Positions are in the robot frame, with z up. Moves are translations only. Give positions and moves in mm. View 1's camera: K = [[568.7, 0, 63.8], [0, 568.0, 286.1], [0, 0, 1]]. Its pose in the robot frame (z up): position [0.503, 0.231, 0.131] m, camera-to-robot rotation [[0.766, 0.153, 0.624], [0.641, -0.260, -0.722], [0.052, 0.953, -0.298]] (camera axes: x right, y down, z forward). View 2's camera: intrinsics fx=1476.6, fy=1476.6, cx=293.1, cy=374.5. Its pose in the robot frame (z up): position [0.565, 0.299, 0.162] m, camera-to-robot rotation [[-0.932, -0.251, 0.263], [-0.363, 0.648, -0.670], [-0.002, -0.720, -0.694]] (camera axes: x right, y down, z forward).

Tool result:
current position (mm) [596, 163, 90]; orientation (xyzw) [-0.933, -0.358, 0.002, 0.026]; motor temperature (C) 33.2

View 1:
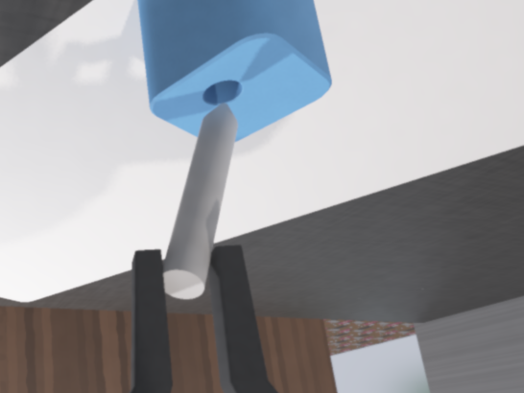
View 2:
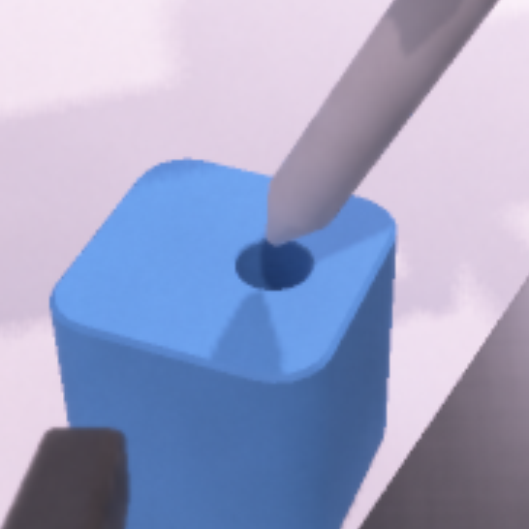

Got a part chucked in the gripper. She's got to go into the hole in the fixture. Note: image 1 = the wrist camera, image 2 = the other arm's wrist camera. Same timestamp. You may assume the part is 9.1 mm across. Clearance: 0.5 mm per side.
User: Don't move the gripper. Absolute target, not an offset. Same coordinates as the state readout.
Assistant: [596, 163, 90]

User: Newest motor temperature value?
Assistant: 33.2 C
